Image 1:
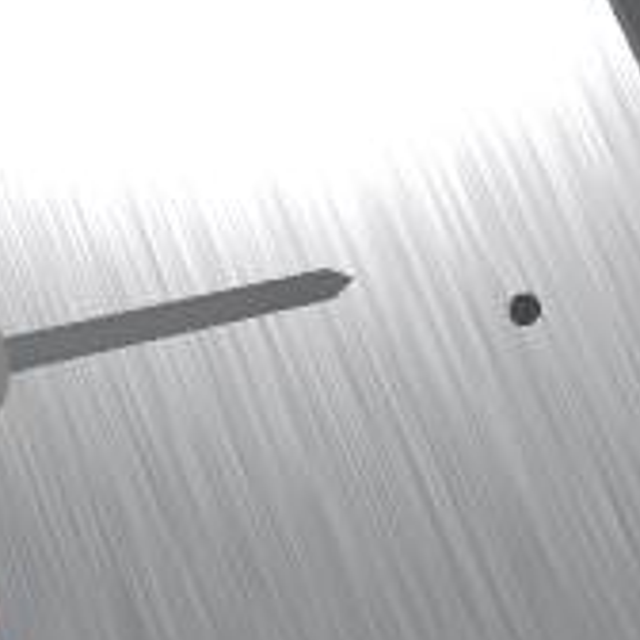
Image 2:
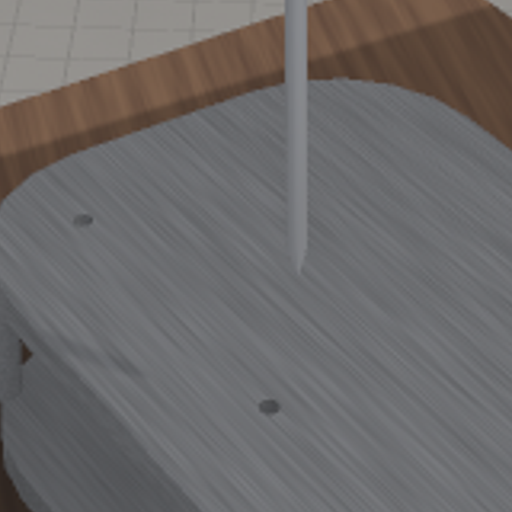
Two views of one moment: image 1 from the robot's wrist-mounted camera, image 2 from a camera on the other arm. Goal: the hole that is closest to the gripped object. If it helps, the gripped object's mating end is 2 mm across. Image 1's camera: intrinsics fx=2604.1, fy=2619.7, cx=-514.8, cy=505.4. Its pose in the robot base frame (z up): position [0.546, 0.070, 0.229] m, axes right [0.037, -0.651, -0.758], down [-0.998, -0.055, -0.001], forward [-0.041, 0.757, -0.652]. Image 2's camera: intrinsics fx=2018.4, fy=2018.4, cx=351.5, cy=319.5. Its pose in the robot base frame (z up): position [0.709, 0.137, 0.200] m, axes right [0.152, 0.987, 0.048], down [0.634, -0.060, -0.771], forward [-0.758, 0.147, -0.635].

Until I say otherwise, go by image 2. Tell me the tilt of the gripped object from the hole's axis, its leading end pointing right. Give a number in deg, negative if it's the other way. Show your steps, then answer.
Leading end at [297, 274]
20 mm back along its center line: [296, 84]
If it were straight, that would be at [303, 102]
The difference has a component of 8.3 px left
At about 10.84 px/mm, that's 8.3 / 10.84 = 0.8 mm
Its tail end leans asin(0.8 / 20) = 2° that way, so its leading end points right
Final answer: 2
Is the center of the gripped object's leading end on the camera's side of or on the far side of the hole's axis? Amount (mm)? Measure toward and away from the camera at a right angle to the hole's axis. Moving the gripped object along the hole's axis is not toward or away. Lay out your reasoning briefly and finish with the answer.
Image 2: leading end at [297, 274], hole at [269, 406]
Image 1: leading end at [351, 278], hole at [524, 309]
Let g be the gap along the axis, d the offset away from image 2's camera, and s the offset to the right in image 2
s ≈ 2.3 mm
In image 2 it looks 13.0 mm out along the axis: 0.74 g + 0.67 d = 13.0
In image 1 it looks -0.8 mm across the axis (down is positive): 1.0 d - 0.05 s = -0.8
Solving: g = 18.2 mm, d = -0.7 mm
Final answer: 0.7 mm to the camera's side
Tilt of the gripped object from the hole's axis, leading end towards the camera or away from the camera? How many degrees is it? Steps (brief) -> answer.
Leading end at [297, 274]
20 mm back along its center line: [296, 84]
If it were straight, that would be at [303, 102]
The difference has a component of 20.2 px away from the camera
At about 5.95 px/mm, that's 20.2 / 5.95 = 3.4 mm
Its tail end leans asin(3.4 / 20) = 10° that way, so its leading end points towards the camera
Final answer: 10 deg towards
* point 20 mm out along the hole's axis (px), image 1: [366, 293]
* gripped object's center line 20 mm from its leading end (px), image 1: [172, 318]
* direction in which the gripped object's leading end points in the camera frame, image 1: [0.74, -0.17, 0.64]
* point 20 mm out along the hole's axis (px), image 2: [274, 254]
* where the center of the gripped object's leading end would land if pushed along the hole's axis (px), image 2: [291, 412]
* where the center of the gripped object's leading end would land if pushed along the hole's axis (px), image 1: [495, 294]
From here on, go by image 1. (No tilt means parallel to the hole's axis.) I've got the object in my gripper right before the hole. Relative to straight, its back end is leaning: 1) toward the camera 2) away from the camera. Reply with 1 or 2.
1
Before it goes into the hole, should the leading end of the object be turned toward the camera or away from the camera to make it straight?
toward
